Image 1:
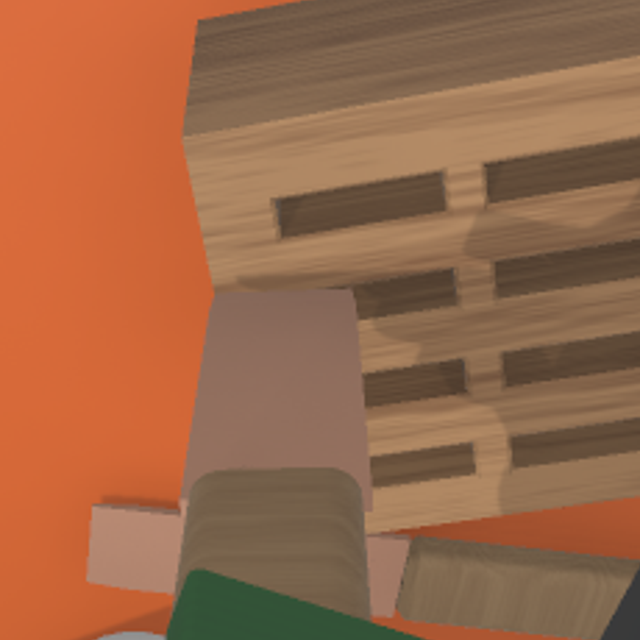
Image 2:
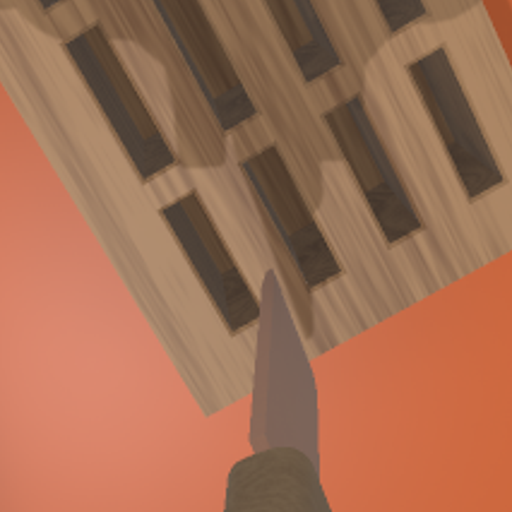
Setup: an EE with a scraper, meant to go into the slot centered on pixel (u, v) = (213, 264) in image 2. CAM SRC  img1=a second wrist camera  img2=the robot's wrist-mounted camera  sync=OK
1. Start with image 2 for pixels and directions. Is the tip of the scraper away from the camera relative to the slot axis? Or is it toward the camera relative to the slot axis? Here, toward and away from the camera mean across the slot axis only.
Away

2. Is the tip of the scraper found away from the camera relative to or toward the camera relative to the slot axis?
Away

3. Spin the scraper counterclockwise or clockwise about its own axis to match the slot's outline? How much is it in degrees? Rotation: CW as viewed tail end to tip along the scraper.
Counterclockwise, 8 degrees

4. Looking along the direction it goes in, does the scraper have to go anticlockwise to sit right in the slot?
Yes

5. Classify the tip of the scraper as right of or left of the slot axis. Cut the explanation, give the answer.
Right

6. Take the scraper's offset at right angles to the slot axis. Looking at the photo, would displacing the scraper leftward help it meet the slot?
Yes

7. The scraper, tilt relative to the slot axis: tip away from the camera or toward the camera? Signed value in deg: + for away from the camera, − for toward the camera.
-2

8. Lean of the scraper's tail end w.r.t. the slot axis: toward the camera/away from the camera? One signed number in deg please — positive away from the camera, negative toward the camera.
+2

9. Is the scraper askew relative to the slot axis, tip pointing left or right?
Right

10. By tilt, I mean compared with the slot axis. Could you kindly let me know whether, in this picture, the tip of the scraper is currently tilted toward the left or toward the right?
The tip is tilted toward the right.
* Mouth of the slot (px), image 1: [361, 207]
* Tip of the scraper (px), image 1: [283, 294]
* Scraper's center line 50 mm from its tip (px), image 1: [277, 450]
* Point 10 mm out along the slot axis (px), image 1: [364, 237]
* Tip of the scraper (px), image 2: [290, 322]
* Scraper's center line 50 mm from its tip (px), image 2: [287, 459]
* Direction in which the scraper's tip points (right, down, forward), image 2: [0.06, -0.48, 0.87]
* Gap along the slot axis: 9.1 mm
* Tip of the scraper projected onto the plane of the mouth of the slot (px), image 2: [285, 306]
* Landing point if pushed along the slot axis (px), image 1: [283, 265]

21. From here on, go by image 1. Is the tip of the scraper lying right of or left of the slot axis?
Left

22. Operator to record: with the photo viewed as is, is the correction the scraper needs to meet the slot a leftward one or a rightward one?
Rightward

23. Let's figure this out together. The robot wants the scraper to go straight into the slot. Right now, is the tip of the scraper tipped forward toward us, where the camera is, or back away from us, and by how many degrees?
Back away from us, 7 degrees.

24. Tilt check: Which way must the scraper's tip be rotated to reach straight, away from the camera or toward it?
The tip must be rotated 7° toward the camera.
